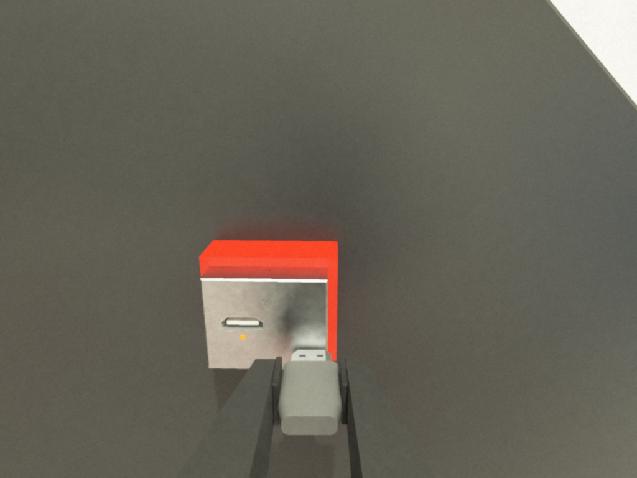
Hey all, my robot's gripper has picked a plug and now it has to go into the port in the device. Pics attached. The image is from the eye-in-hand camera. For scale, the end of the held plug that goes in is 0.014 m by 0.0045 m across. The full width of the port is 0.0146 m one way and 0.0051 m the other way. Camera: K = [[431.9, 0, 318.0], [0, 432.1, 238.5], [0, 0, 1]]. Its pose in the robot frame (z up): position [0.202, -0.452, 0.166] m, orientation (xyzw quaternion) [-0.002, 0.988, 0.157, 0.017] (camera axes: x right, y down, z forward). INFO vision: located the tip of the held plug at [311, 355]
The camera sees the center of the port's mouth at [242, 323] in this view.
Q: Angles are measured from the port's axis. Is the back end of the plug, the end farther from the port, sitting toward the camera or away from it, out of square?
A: Toward the camera

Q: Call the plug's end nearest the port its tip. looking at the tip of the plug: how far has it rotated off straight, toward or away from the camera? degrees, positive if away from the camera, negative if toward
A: +2°

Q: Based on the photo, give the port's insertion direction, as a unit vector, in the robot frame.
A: [0.00, 0.00, -1.00]

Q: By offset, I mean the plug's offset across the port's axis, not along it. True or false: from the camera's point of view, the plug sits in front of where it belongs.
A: False

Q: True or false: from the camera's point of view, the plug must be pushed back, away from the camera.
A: False

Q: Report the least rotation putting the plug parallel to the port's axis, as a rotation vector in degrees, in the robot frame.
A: [-2, 2, 0]

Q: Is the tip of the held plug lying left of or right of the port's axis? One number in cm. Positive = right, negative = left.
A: 2.64

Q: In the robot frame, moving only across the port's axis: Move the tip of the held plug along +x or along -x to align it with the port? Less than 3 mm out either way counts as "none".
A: +x

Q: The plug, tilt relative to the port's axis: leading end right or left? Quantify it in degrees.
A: 1° left
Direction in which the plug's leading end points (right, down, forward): [0.00, -0.28, 0.96]
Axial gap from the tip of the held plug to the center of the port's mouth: 0.13 cm
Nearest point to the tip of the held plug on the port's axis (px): [241, 325]
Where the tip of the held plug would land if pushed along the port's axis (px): [311, 353]
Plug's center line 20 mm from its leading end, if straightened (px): [308, 391]
